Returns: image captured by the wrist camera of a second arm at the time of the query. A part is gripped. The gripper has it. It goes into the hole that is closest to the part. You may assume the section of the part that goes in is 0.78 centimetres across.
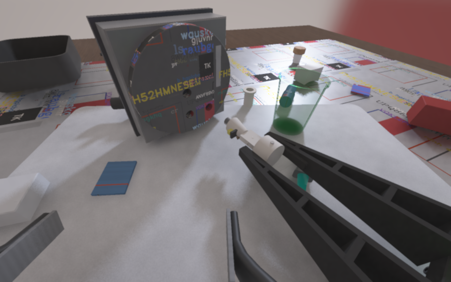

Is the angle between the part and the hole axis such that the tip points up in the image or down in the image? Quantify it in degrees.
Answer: 0 degrees

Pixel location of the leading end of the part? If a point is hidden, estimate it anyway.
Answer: [227, 120]

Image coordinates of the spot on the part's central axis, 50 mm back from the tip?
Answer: [269, 152]

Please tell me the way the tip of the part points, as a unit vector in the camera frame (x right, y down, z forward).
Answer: [-0.62, -0.54, 0.56]

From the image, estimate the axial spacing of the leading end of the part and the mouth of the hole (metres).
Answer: 0.0285 m

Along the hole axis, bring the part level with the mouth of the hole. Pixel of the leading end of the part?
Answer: [209, 107]

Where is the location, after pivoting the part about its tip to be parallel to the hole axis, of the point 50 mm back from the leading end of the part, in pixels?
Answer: [269, 152]
